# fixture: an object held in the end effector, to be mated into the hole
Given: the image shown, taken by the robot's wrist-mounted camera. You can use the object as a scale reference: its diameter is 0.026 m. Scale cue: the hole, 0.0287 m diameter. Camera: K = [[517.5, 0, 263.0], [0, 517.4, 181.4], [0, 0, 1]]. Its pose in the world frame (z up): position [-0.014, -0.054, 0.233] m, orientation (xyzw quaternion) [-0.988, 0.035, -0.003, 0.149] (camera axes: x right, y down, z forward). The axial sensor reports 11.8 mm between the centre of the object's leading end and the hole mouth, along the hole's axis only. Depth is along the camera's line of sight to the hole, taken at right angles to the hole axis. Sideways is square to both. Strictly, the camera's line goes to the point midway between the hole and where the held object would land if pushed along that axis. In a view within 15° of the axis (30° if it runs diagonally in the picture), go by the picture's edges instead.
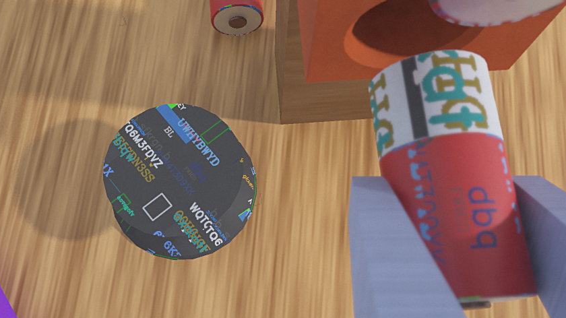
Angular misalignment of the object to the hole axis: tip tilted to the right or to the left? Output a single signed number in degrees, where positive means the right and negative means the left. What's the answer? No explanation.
0
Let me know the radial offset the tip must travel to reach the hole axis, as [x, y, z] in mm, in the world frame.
[-1.0, 0.0, 0.7]
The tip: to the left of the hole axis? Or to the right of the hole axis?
right
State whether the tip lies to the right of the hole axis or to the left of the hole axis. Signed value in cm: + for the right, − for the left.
0.07
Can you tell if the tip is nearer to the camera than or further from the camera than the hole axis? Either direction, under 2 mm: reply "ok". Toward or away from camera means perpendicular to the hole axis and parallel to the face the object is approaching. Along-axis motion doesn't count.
ok
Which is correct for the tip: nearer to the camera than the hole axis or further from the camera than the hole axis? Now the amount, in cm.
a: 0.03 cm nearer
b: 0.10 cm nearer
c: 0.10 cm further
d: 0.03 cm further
c
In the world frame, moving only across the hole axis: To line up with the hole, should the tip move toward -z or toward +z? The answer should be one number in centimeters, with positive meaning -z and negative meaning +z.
-0.07
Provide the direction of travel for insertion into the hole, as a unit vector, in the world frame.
[0.00, 1.00, 0.00]
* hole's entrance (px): (414,33)
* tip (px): (425,79)
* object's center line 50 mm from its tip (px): (466,303)
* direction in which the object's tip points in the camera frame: [-0.07, -0.95, 0.29]
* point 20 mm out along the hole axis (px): (428,111)
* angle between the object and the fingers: 44°
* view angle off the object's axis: 64°
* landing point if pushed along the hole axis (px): (417,34)
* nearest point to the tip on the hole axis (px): (422,78)
